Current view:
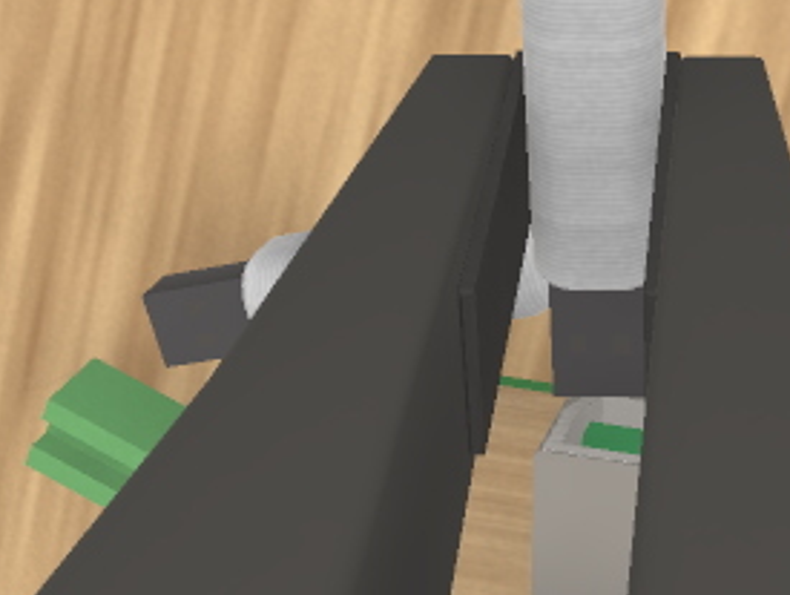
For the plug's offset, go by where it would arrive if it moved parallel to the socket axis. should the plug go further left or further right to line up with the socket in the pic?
further right
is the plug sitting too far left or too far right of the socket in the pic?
too far left
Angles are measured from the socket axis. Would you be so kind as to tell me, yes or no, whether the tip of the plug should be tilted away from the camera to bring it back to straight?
No
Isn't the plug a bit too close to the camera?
No
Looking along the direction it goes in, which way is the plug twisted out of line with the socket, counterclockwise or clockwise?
It's twisted 12° counterclockwise out of line.
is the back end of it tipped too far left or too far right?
left
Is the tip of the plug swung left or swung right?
It's swung right.
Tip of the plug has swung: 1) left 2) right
2
